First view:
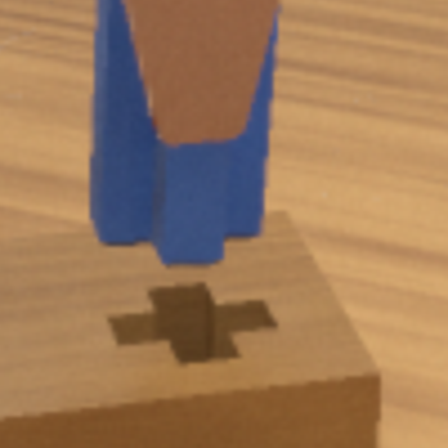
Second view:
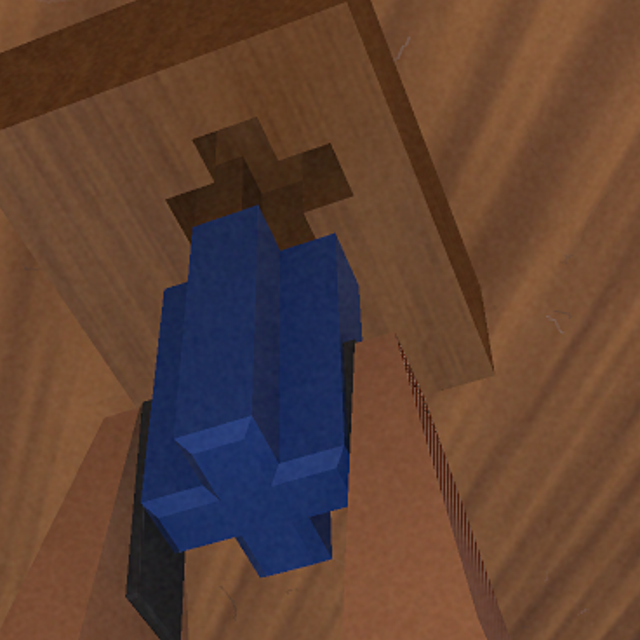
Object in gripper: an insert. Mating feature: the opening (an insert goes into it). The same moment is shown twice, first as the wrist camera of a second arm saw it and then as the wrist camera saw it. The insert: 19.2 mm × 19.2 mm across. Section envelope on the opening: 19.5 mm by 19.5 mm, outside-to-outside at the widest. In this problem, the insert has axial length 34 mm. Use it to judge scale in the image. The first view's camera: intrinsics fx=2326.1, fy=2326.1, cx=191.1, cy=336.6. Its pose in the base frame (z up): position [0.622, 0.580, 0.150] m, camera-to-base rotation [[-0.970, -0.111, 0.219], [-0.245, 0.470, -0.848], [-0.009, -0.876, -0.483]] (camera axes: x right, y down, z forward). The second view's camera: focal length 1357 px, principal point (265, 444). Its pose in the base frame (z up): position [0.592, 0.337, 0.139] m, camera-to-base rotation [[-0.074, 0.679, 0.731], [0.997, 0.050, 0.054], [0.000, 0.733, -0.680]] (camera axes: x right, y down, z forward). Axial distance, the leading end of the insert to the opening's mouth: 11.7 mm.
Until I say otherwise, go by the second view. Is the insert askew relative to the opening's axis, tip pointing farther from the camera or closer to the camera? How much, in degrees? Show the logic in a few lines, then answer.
Tip at (261, 280)
30 mm back along its center line: (256, 482)
If it were straight, that would be at (260, 496)
The difference has a component of 13.5 px closer to the camera
At about 7.29 px/mm, that's 13.5 / 7.29 = 1.9 mm
Its tail end leans asin(1.9 / 30) = 4° that way, so its tip points farther from the camera
Answer: farther, 4°

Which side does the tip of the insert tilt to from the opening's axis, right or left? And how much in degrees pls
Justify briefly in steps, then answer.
Tip at (261, 280)
30 mm back along its center line: (256, 482)
If it were straight, that would be at (260, 496)
The difference has a component of 4.2 px left
At about 11.08 px/mm, that's 4.2 / 11.08 = 0.4 mm
Its tail end leans asin(0.4 / 30) = 1° that way, so its tip points right
Answer: right, 1°

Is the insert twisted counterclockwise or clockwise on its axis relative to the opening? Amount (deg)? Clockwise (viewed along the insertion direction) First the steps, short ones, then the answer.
Across its tip, its midline runs from (189, 304) to (336, 256)
Matched to the opening, that would run from (189, 304) to (336, 256)
So it's rolled about 0°
Answer: 0°

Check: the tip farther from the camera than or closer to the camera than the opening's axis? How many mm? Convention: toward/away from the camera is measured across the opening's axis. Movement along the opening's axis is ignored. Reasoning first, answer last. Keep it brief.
The second view: tip at (261, 280), opening at (259, 197)
The first view: tip at (174, 234), opening at (192, 322)
Let g be the gap along the axis, d the offset away from the second view's camera, and s the offset to the right in the second view
s ≈ 0.3 mm
In the second view it looks 8.6 mm out along the axis: 0.6 g + 0.8 d = 8.6
In the first view it looks 10.4 mm out along the axis: 0.88 g + 0.09 d - 0.47 s = 10.4
Solving: g = 11.8 mm, d = 1.9 mm
Answer: farther, 1.9 mm
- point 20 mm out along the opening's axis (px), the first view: (190, 169)
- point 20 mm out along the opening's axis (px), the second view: (258, 319)
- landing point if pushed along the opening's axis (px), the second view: (261, 212)
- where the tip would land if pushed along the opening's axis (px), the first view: (175, 322)
